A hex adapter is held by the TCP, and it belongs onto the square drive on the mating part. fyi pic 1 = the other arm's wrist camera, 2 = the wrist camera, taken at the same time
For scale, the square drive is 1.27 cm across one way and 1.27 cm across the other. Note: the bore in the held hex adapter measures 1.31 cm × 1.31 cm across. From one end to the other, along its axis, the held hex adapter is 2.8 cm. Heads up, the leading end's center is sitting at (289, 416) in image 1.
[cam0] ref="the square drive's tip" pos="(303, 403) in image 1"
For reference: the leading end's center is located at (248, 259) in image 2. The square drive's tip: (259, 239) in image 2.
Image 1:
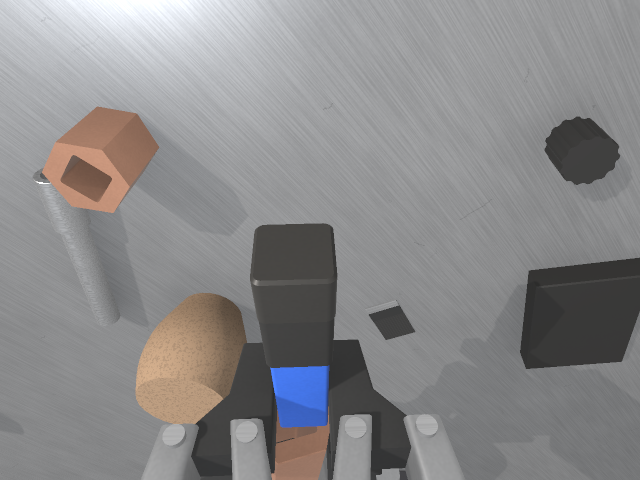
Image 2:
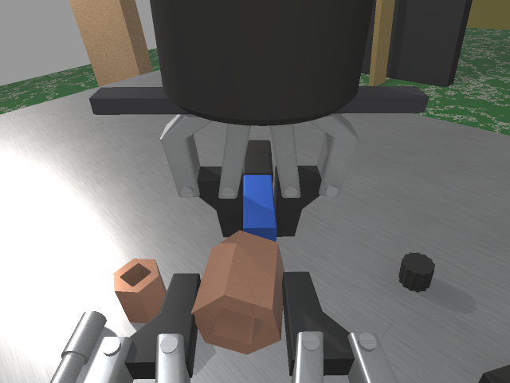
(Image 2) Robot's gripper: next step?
Tilt the hex adapter's rear end 7.6° to the right and 6.8° further from the camera, pivoting on its leading end. Roll it 16.9° anticlockwise, as seen from its rear end. Move the hex adapter 4.3 mm to the right. Then guide it straight on.
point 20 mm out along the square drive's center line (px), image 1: (305, 431)
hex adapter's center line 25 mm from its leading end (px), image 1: (283, 457)
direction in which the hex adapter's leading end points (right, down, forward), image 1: [0.13, -0.78, -0.61]
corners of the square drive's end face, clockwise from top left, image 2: (242, 228), (277, 227), (275, 250), (243, 250)
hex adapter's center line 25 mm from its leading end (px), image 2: (237, 318)
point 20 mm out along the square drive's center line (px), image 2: (261, 284)
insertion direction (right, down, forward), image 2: [-0.02, -0.64, 0.77]
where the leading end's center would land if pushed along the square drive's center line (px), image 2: (248, 240)
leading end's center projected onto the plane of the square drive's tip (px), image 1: (288, 402)
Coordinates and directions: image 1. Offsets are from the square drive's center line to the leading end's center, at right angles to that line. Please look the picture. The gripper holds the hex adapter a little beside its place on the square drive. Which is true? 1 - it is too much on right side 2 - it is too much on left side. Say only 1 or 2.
2
